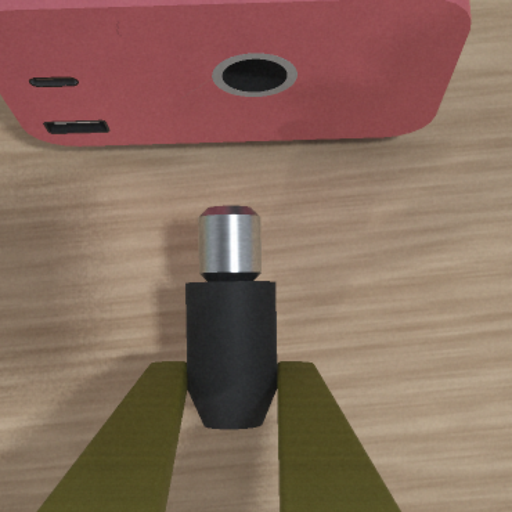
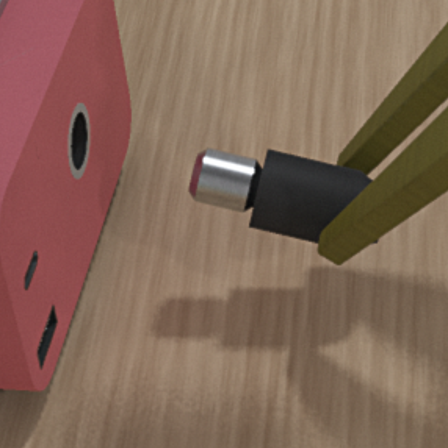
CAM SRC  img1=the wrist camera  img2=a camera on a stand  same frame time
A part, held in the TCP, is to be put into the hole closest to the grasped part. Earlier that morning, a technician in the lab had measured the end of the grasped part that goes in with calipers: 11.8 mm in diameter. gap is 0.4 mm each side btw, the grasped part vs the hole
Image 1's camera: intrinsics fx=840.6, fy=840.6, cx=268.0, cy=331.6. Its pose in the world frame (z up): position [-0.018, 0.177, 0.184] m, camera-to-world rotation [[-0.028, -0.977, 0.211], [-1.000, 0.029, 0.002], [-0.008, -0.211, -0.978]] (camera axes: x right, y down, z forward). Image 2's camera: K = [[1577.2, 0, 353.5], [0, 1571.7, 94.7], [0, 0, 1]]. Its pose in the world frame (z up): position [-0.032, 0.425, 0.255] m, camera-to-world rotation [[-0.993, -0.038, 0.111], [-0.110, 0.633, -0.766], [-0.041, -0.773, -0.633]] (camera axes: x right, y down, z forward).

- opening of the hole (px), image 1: (254, 76)
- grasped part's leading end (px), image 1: (229, 208)
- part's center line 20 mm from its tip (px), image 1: (231, 314)
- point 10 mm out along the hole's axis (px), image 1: (256, 124)
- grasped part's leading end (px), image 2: (193, 172)
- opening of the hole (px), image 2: (79, 140)
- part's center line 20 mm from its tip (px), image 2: (285, 194)
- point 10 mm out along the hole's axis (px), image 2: (124, 142)
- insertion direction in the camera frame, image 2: [-0.99, -0.04, 0.11]
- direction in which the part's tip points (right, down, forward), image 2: [-0.97, -0.24, -0.04]
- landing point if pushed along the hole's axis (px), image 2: (74, 167)
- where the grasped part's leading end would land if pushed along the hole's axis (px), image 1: (226, 83)
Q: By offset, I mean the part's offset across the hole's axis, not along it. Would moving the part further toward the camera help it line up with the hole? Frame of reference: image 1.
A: Yes
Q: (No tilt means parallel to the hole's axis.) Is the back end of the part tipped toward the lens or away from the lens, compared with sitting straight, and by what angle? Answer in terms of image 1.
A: Away from the lens, 14°
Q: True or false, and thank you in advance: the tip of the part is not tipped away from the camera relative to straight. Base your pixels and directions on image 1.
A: True
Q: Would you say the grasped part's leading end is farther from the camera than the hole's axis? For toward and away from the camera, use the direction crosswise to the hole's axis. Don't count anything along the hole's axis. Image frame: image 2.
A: no
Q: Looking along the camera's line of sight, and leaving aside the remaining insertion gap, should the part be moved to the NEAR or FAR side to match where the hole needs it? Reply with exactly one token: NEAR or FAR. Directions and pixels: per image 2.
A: FAR
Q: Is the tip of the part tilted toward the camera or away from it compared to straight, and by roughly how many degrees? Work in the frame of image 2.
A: Toward the camera, 9°
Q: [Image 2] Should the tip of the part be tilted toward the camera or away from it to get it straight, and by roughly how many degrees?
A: Away from the camera, 9°
